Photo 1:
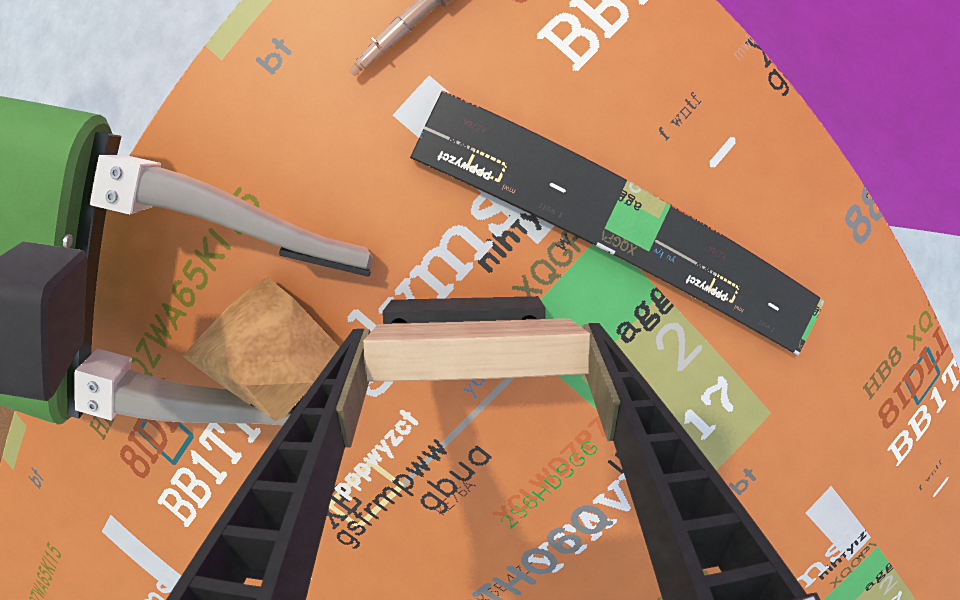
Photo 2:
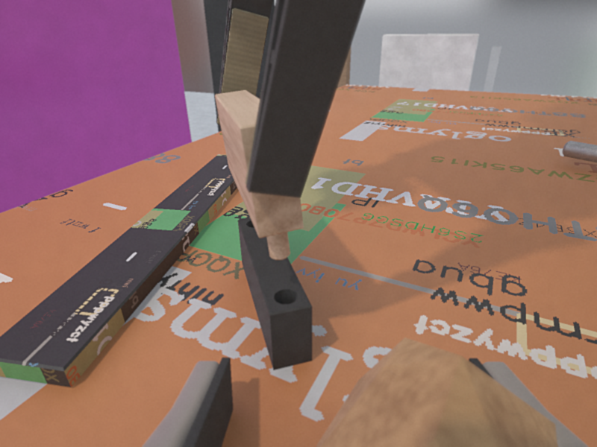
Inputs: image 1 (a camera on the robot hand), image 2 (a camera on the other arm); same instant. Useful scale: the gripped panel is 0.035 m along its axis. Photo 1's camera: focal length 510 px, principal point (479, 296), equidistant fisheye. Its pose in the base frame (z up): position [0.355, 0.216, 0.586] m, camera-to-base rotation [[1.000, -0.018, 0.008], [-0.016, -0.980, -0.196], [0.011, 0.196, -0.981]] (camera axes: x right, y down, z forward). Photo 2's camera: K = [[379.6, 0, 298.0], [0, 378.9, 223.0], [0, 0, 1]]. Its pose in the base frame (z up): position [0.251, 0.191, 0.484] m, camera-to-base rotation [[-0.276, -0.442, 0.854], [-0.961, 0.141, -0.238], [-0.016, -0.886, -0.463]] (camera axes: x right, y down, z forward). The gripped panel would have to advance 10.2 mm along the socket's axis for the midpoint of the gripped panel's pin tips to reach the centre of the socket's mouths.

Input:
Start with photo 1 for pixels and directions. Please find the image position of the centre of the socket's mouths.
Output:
(464, 325)

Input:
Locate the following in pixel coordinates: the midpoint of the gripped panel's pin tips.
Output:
(473, 332)

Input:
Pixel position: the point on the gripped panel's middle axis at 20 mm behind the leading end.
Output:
(475, 346)

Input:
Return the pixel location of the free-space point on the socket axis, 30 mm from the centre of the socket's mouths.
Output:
(462, 352)

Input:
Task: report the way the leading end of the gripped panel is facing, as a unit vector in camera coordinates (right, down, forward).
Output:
[-0.05, -0.11, 0.99]

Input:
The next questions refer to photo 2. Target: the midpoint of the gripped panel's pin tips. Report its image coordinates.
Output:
(263, 221)

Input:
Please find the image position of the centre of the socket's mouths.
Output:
(268, 254)

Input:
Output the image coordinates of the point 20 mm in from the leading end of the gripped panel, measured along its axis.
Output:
(253, 159)

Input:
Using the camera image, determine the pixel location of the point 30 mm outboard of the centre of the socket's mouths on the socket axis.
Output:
(262, 162)

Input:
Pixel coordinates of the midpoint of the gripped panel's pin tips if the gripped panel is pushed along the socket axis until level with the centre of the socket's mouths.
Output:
(265, 249)

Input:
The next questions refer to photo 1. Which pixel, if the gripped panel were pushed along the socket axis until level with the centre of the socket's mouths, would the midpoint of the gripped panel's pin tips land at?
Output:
(473, 324)

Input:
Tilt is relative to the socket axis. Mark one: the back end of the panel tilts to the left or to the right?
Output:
right

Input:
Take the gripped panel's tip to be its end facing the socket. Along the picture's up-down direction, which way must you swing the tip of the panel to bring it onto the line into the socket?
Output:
Upward

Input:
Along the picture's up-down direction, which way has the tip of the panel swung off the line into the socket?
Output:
Downward

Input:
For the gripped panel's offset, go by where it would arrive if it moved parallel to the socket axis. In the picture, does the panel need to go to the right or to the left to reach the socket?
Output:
It needs to go to the left.

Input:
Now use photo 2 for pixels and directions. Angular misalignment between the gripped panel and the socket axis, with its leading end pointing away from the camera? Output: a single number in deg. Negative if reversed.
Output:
-1

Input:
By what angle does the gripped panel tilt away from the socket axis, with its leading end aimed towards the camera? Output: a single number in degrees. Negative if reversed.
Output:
1
